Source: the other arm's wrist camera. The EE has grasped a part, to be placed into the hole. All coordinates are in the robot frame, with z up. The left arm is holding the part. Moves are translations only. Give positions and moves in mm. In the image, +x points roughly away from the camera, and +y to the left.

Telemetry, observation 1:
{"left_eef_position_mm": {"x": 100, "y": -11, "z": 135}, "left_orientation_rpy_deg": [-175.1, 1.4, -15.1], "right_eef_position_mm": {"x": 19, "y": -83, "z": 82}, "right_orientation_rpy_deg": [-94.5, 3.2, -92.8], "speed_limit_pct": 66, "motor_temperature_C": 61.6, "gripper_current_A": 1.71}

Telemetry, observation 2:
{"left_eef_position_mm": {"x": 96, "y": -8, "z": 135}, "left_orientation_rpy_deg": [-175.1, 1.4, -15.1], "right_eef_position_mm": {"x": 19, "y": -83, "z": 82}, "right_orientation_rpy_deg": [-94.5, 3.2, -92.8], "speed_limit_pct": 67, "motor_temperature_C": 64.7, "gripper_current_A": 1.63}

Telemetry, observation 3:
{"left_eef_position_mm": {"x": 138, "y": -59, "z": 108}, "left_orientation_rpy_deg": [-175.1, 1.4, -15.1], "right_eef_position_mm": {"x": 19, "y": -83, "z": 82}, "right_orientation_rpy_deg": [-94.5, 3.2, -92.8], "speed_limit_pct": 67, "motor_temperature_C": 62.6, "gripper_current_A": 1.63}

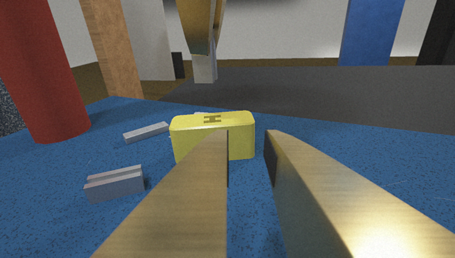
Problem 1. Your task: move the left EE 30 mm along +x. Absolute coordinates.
{"x": 168, "y": -59, "z": 108}

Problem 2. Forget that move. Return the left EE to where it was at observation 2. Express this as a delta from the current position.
{"x": -42, "y": 51, "z": 27}
